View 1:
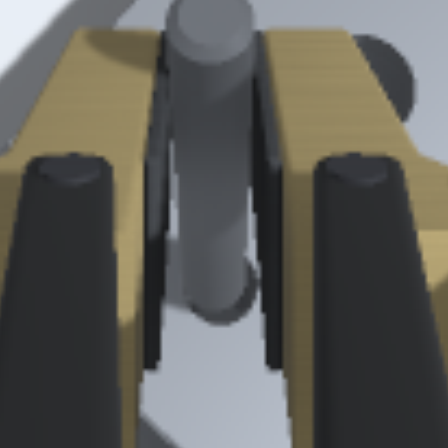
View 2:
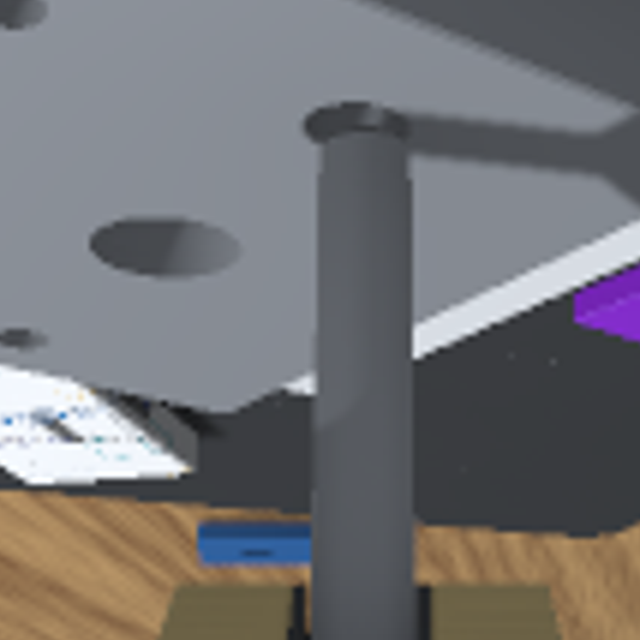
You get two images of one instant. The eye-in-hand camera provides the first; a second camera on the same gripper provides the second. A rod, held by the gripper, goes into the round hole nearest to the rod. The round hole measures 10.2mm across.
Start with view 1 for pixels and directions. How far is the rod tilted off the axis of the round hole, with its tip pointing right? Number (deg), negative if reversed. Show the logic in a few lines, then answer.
Tip at (213, 279)
50 mm back along its center line: (211, 115)
If it were straight, that would be at (213, 131)
The difference has a component of 2.3 px left
At about 9.05 px/mm, that's 2.3 / 9.05 = 0.3 mm
Its tail end leans asin(0.3 / 50) = 0° that way
So: 0

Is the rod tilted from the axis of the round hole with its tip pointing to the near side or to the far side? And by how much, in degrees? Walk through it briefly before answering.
Tip at (213, 279)
50 mm back along its center line: (211, 115)
If it were straight, that would be at (213, 131)
The difference has a component of 16.6 px to the far side
At about 8.92 px/mm, that's 16.6 / 8.92 = 1.9 mm
Its tail end leans asin(1.9 / 50) = 2° that way, so its tip points to the near side
So: 2° to the near side

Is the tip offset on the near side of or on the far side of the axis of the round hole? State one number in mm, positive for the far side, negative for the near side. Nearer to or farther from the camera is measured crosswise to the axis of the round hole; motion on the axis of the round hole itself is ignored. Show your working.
View 1: tip at (213, 279), round hole at (220, 284)
View 2: tip at (365, 140), round hole at (355, 128)
Let g be the gap along the axis, d the offset away from view 1's camera, and s the offset to the right in view 1
s ≈ -0.9 mm
In view 1 it looks 0.5 mm out along the axis: 0.29 g + 0.96 d + 0.01 s = 0.5
In view 2 it looks 1.1 mm out along the axis: 0.89 g + 0.46 d + 0.01 s = 1.1
Solving: g = 1.2 mm, d = 0.2 mm
So: 0.2

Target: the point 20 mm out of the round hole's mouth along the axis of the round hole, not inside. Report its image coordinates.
(220, 234)

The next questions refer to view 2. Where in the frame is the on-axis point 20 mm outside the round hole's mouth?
(353, 321)

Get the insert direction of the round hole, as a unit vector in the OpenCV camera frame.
[0.00, -0.88, 0.48]

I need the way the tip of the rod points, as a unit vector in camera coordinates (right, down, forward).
[-0.01, -0.90, 0.44]

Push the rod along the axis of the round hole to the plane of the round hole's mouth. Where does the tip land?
(365, 129)

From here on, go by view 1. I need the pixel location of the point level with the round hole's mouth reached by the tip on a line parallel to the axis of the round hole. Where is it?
(213, 282)

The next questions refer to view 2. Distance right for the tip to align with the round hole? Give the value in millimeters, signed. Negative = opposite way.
-0.9

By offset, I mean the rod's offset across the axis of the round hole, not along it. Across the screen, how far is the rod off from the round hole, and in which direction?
0.9 mm to the right

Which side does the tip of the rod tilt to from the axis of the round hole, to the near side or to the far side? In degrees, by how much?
2° to the near side

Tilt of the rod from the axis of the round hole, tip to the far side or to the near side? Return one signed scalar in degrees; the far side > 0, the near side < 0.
-2
